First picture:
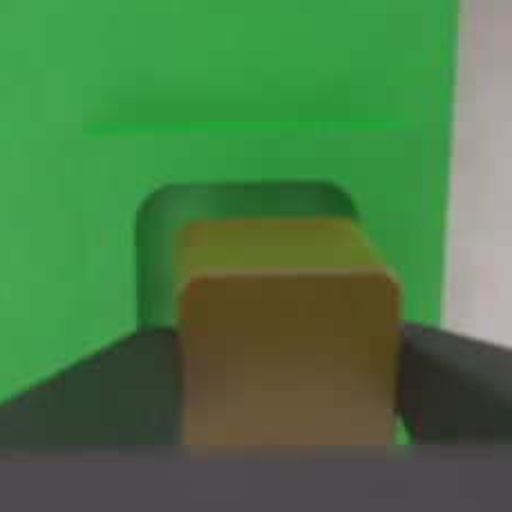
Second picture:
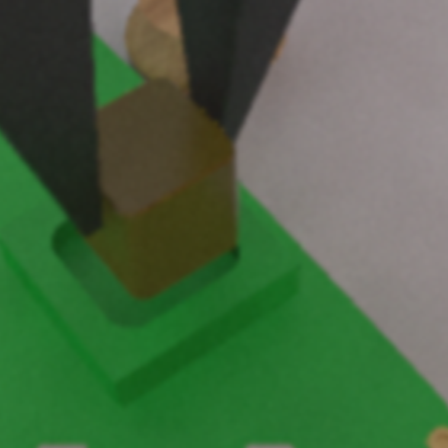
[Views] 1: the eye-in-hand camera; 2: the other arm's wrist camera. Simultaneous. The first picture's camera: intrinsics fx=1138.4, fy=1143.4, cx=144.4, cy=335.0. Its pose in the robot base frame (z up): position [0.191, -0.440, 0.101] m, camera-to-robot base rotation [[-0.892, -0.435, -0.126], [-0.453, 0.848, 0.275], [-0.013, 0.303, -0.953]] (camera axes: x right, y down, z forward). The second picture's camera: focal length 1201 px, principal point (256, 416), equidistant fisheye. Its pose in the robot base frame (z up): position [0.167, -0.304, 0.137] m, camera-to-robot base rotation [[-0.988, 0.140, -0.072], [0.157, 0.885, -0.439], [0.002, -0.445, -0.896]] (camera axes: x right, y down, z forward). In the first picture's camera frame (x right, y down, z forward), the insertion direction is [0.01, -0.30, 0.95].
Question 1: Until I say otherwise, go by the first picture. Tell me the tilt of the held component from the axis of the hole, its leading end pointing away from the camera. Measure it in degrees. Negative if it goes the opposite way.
0

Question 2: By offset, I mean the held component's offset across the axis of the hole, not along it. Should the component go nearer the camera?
Yes

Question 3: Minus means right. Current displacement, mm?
-2 mm

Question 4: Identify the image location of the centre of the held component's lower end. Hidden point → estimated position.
(266, 308)

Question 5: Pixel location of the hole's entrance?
(246, 292)

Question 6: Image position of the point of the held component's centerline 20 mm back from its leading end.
(285, 368)

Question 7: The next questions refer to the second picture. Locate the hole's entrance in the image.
(144, 246)

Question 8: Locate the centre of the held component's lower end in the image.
(156, 231)

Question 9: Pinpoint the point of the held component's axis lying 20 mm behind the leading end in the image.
(147, 152)

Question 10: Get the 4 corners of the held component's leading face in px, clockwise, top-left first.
(73, 223), (171, 164), (241, 240), (140, 303)

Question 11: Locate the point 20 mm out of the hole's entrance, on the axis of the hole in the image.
(134, 169)

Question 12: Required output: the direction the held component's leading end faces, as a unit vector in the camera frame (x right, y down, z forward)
[0.00, 0.44, 0.90]

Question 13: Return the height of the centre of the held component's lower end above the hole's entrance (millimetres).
3 mm

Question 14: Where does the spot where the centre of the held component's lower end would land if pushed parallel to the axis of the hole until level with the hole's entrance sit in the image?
(157, 243)

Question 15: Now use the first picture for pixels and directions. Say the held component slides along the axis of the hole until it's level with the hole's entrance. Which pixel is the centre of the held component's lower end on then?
(263, 299)
